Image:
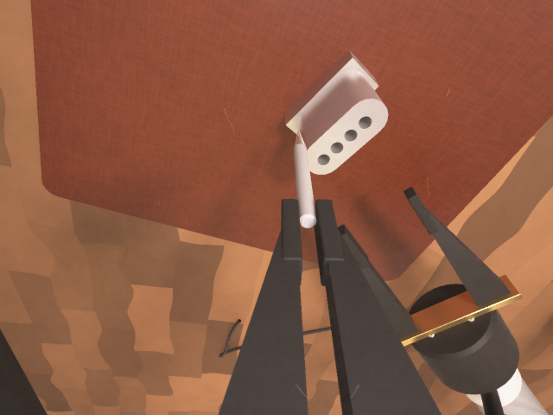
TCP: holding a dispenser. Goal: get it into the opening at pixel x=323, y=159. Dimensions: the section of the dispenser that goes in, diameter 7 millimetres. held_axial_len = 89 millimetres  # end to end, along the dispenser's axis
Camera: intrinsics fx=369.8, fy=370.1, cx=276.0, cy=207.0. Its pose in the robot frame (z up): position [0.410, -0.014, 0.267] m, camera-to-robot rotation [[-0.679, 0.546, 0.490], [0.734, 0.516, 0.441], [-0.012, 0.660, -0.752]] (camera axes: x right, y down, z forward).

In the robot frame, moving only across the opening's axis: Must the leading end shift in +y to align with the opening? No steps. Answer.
Yes
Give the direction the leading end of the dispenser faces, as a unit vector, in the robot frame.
[0.08, 0.07, -0.99]
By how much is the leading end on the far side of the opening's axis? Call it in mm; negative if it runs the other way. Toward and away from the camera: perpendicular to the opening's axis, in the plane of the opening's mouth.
-24.3
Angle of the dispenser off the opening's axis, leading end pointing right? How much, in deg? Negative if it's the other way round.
2
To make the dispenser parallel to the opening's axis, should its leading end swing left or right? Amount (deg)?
Left, 2°
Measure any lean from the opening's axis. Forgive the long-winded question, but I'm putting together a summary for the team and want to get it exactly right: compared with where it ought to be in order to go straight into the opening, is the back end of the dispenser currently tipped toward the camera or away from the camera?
Toward
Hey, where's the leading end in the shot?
(298, 132)
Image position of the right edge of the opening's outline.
(329, 158)
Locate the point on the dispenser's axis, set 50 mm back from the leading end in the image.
(302, 174)
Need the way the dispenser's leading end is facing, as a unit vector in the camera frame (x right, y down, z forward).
[0.01, -0.57, 0.82]
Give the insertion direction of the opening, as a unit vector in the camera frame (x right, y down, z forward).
[-0.04, -0.61, 0.79]
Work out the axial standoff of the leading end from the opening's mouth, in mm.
2.0 mm
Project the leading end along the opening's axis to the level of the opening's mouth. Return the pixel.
(298, 130)
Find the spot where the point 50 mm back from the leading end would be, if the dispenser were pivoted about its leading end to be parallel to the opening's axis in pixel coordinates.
(307, 178)
